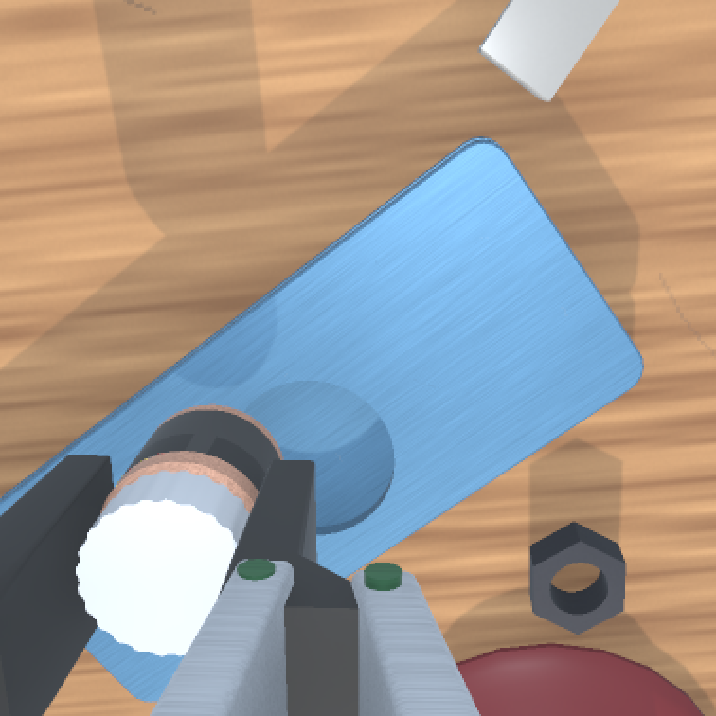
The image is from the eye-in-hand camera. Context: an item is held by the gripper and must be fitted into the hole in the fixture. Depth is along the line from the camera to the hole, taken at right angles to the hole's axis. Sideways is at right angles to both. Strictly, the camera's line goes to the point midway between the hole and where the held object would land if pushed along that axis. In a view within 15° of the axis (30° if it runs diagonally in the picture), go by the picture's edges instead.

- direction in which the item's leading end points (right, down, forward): [-0.03, -0.36, 0.93]
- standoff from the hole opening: 12 mm

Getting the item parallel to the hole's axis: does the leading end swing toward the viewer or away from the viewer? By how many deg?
toward, 3°
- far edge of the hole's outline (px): (281, 528)
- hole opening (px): (312, 460)
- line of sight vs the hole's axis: 22°
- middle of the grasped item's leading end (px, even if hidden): (216, 469)

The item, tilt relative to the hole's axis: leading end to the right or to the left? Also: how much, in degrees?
left, 1°

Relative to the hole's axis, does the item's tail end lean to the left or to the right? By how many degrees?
right, 1°
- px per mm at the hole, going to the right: 5.1
